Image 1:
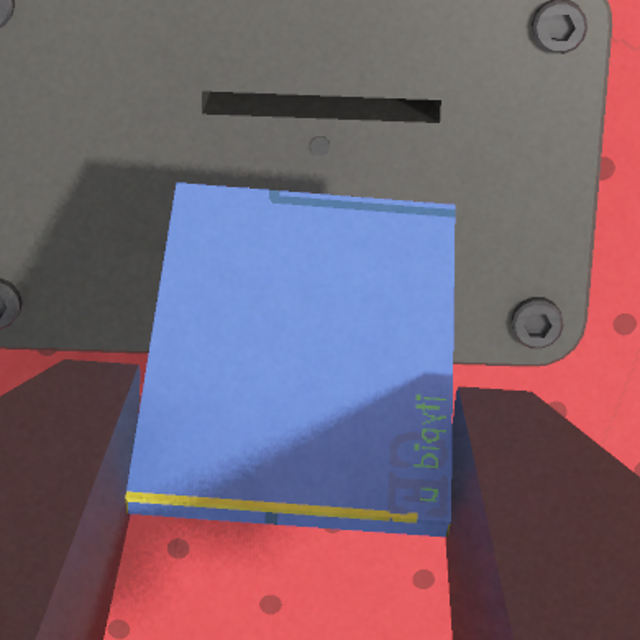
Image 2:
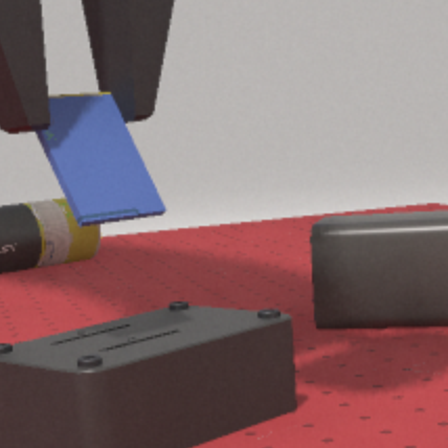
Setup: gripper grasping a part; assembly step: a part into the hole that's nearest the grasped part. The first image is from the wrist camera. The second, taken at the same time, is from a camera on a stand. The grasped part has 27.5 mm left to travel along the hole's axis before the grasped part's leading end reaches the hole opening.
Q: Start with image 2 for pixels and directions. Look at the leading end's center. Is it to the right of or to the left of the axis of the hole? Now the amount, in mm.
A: 1 mm left

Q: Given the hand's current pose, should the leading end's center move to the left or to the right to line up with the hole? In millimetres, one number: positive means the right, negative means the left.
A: 1
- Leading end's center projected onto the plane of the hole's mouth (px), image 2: (136, 339)
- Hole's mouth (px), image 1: (321, 107)
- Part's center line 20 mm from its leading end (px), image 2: (88, 141)
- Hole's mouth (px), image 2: (142, 340)
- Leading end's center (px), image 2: (124, 218)

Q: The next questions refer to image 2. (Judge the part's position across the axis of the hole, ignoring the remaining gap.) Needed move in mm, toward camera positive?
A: 1 mm
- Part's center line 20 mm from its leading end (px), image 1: (299, 387)
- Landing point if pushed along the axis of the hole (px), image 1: (321, 126)
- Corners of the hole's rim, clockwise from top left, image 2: (98, 350), (176, 329), (183, 330), (105, 351)
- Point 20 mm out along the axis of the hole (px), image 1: (317, 156)

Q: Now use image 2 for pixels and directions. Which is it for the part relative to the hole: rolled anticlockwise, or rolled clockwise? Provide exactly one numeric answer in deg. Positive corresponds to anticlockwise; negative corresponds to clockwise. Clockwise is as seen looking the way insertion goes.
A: -2
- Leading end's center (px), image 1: (315, 200)

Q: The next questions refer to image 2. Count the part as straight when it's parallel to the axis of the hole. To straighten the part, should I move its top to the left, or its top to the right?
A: Top to the right
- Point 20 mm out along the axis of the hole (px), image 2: (133, 252)

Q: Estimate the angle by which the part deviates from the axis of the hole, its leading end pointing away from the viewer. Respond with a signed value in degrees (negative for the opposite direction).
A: -26

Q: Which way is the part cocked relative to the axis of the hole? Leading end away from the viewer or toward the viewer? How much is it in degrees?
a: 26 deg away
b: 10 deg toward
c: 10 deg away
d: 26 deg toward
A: d

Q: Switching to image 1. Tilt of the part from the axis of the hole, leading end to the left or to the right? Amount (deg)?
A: 3 deg right
